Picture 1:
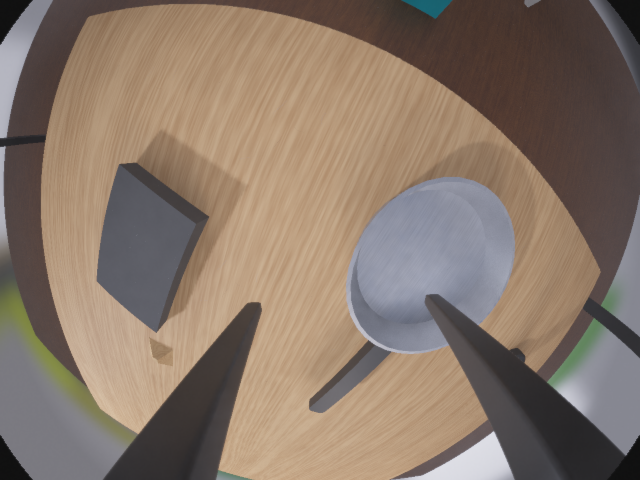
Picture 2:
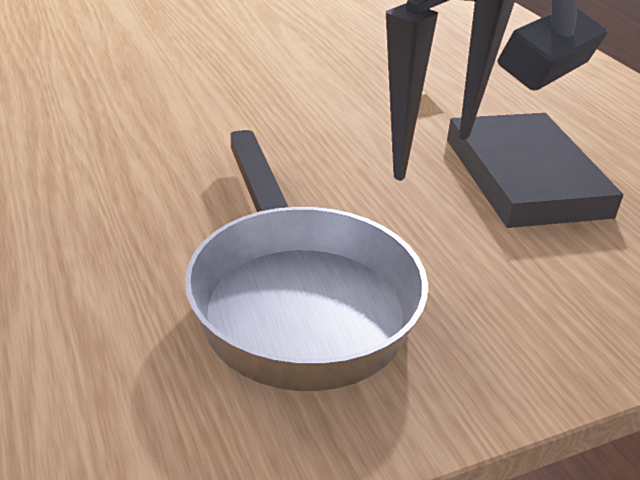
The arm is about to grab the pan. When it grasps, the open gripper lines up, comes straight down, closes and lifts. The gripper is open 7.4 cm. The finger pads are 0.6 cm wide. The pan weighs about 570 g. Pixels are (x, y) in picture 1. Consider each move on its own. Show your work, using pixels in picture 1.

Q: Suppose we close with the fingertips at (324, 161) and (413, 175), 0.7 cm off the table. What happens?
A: Way in: a finger hits the pan at (433, 182).
Answer: A finger hits the pan on the way in.

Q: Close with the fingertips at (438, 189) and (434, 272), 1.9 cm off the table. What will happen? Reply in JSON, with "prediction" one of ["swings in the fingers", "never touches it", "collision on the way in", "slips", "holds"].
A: Way in: a finger hits the pan at (448, 183).
Answer: {"prediction": "collision on the way in"}
